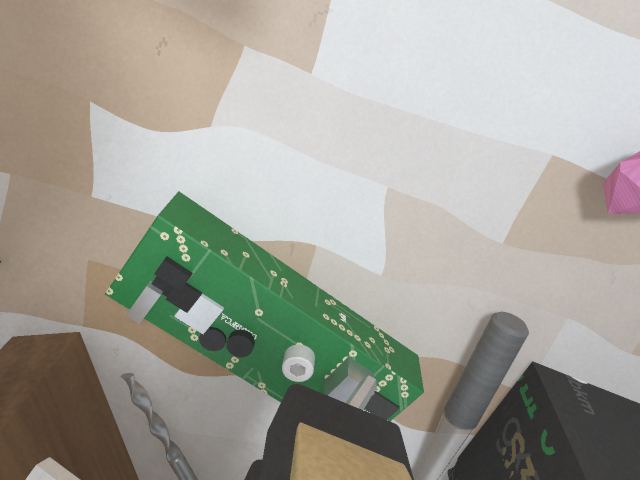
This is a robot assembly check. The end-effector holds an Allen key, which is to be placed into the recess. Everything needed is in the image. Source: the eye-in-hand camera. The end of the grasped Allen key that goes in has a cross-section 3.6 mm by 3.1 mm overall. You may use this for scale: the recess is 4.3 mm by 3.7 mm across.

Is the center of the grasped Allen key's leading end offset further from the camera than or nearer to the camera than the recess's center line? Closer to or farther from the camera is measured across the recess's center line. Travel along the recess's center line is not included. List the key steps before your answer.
Tip at [369, 382], recess at [297, 370]
Gap along the axis ≈ 12.9 mm
Pushed straight in, it lands at [368, 346]
Its miss has a component of 30.2 px nearer to the camera
Scale that way ≈ 3.27 px/mm
Offset = 30.2 / 3.27 = 9.2 mm
Final answer: Nearer
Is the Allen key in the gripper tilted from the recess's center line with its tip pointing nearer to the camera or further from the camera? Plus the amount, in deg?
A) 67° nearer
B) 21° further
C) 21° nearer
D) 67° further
B
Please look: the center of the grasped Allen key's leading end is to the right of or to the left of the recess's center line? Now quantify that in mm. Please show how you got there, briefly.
Tip at [369, 382], recess at [297, 370]
Gap along the axis ≈ 12.9 mm
Pushed straight in, it lands at [368, 346]
Its miss has a component of 69.3 px to the right
Scale that way ≈ 4.11 px/mm
Offset = 69.3 / 4.11 = 16.9 mm
Final answer: 16.9 mm right
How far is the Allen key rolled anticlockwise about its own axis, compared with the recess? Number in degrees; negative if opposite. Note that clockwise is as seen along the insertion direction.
16
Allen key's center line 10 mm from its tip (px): [359, 398]
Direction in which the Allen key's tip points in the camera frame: [0.30, -0.06, 0.95]
